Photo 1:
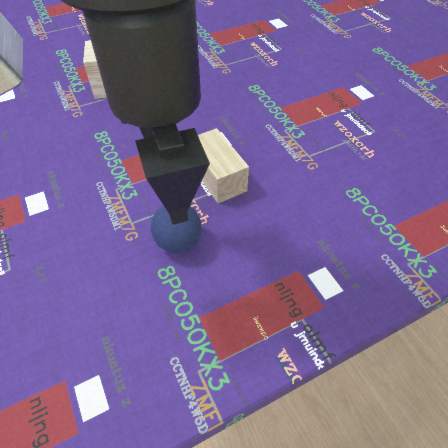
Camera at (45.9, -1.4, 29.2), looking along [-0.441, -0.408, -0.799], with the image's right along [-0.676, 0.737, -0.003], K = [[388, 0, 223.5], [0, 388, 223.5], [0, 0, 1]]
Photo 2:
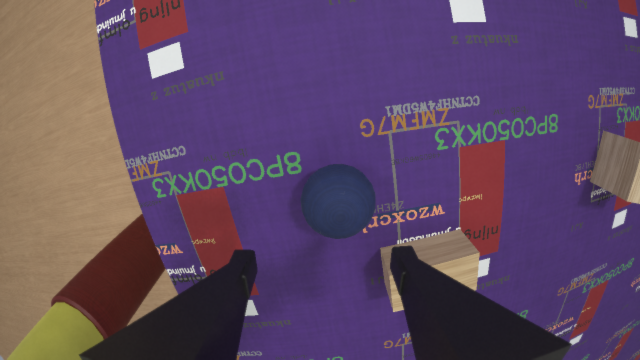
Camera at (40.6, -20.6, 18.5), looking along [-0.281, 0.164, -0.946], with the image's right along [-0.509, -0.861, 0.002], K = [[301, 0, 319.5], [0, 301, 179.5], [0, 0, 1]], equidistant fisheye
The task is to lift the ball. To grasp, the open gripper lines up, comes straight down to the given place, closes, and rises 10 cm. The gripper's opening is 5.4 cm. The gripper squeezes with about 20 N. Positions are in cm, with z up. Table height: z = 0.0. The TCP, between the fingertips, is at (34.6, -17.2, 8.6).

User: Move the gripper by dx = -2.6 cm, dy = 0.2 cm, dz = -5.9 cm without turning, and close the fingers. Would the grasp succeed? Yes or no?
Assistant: No
